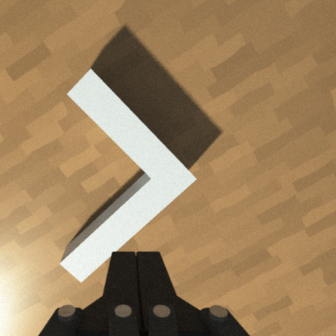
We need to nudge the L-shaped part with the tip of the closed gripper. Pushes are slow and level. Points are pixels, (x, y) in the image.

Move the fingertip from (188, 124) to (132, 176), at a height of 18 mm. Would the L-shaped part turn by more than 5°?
No.
